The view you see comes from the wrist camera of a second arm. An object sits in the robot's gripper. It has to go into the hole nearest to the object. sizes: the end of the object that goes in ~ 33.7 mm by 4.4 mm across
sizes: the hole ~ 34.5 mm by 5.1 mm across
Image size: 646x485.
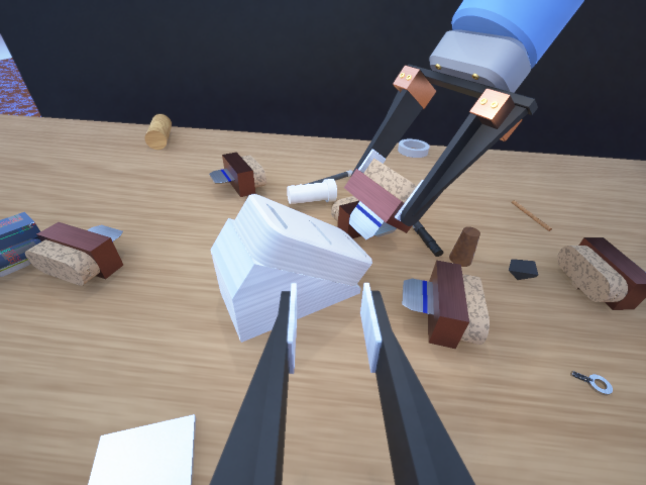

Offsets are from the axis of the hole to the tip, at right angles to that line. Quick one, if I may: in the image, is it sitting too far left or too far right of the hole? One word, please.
left
